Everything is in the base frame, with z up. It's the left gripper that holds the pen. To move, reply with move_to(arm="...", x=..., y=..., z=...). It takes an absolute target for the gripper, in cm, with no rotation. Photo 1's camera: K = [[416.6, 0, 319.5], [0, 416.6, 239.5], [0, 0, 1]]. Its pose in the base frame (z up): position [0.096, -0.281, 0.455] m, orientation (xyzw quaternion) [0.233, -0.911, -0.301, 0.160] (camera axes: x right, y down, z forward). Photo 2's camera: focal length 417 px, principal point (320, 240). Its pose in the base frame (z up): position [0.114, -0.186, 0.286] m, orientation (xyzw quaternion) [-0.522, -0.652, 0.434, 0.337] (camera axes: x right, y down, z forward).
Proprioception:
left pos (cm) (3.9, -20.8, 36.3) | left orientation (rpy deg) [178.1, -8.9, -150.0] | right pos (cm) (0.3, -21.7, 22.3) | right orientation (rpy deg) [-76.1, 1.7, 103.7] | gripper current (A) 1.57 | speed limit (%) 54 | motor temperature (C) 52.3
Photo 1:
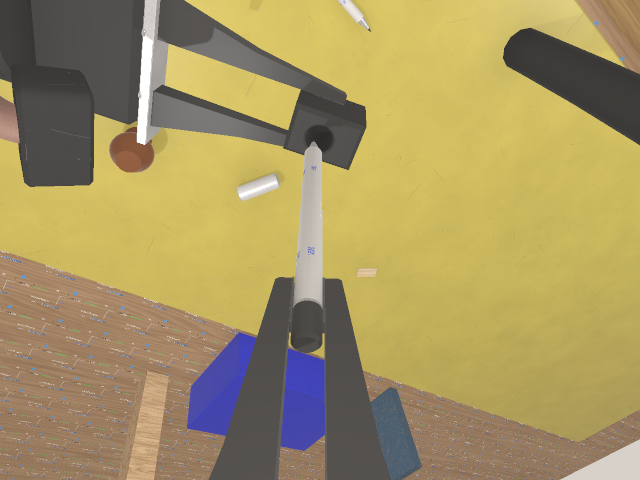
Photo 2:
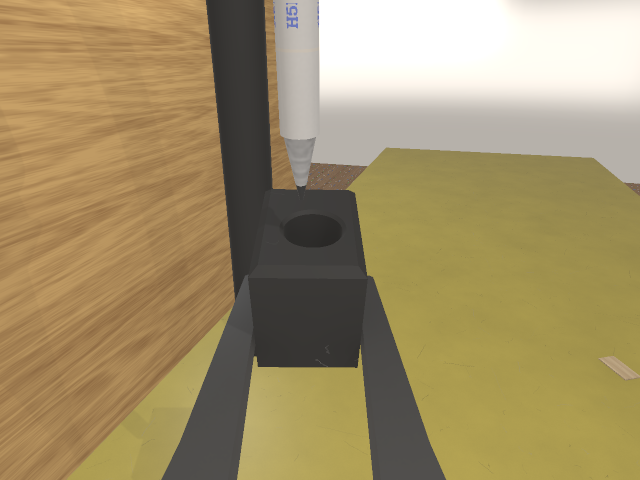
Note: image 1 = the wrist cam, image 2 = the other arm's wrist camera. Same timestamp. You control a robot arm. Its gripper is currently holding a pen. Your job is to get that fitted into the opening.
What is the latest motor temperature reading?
52.3 C
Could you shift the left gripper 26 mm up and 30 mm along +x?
move_to(arm="left", x=6.9, y=-20.8, z=38.9)
